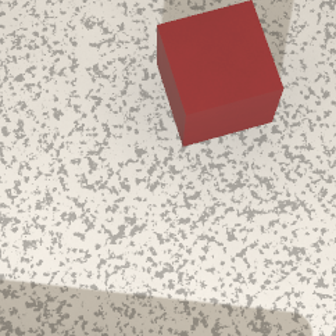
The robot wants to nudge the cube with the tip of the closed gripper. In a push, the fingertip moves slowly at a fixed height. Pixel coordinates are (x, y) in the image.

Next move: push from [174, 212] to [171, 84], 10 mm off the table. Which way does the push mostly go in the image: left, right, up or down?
up

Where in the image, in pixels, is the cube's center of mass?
[216, 75]

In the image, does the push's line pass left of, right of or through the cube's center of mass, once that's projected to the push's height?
Left of it

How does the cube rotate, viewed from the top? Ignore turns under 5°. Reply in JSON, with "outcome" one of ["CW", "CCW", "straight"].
{"outcome": "CW"}
